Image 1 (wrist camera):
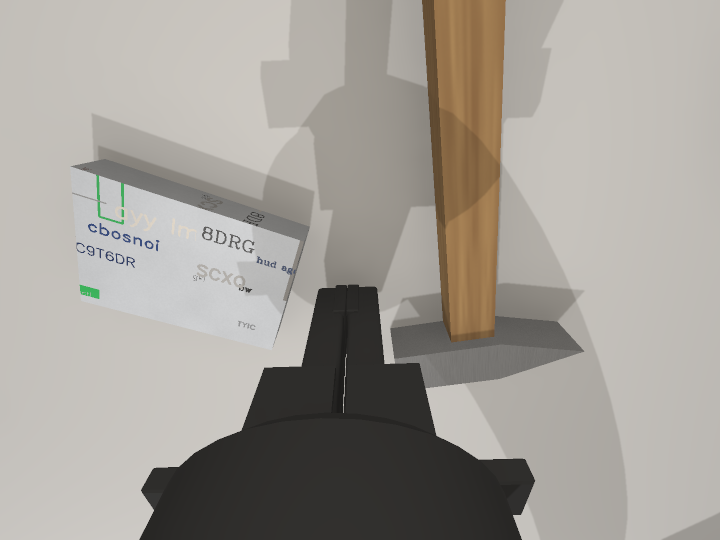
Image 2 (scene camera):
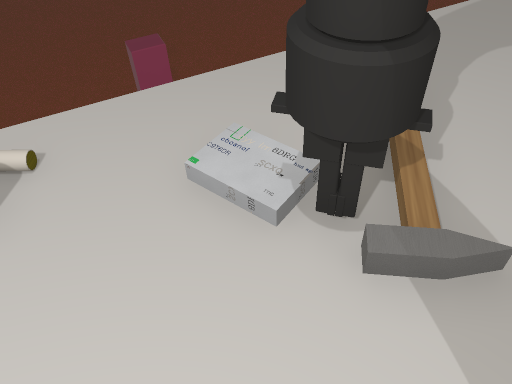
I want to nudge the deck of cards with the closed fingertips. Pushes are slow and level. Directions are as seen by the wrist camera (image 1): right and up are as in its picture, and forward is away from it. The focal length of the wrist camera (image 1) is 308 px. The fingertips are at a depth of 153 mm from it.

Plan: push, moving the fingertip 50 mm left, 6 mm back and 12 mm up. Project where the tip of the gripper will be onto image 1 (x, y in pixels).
[244, 282]

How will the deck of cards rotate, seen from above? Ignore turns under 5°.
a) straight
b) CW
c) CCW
a

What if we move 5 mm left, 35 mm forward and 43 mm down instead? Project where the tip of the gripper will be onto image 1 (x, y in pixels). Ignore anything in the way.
[342, 369]

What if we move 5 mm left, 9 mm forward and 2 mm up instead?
[340, 299]
